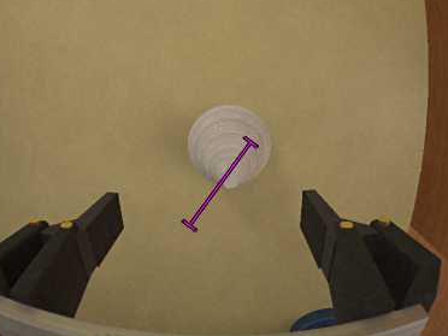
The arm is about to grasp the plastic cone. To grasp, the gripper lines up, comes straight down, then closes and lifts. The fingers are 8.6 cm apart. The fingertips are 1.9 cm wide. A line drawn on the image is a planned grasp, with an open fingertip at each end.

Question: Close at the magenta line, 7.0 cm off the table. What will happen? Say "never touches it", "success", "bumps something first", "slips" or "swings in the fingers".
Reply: success
